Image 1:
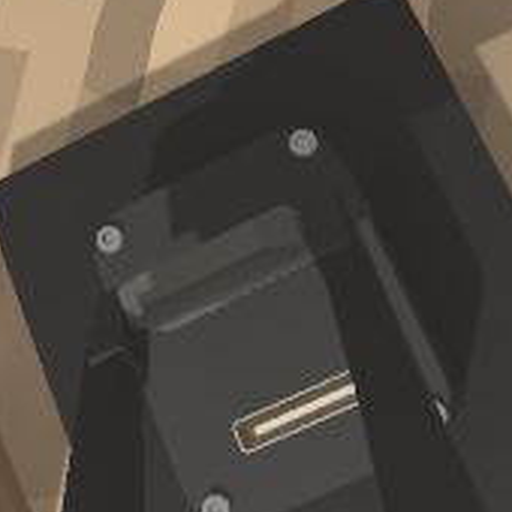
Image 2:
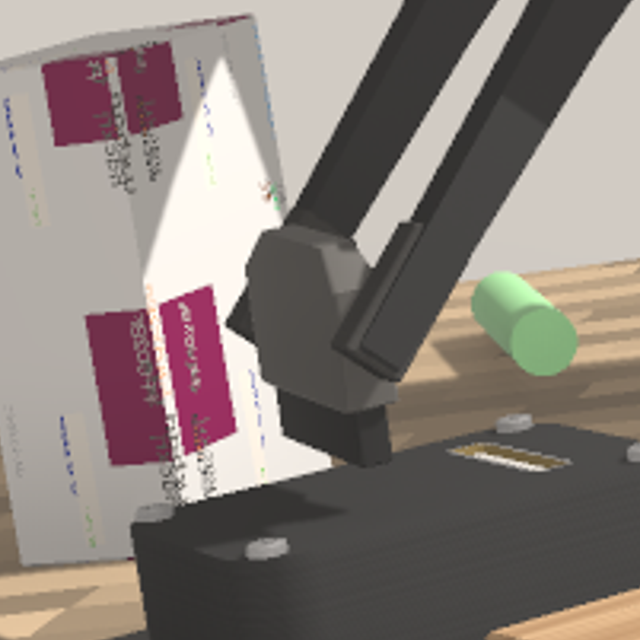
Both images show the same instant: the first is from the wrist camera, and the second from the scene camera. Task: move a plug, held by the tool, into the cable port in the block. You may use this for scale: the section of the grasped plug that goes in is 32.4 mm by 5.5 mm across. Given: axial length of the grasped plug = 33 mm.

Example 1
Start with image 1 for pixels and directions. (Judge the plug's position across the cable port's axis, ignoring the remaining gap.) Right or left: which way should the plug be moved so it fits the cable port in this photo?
right
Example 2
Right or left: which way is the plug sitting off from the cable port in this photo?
left
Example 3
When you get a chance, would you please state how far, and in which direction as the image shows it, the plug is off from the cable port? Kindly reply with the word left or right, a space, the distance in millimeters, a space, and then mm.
left 10.4 mm
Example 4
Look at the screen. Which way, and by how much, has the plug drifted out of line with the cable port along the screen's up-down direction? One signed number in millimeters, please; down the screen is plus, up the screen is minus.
-25.5 mm
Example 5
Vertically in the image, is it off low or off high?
High
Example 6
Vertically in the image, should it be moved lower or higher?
Lower
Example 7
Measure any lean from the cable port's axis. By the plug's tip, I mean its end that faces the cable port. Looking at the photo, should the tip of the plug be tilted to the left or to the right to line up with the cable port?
To the left.
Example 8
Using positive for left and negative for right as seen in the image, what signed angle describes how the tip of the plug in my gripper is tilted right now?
-3°
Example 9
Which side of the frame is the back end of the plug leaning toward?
Left
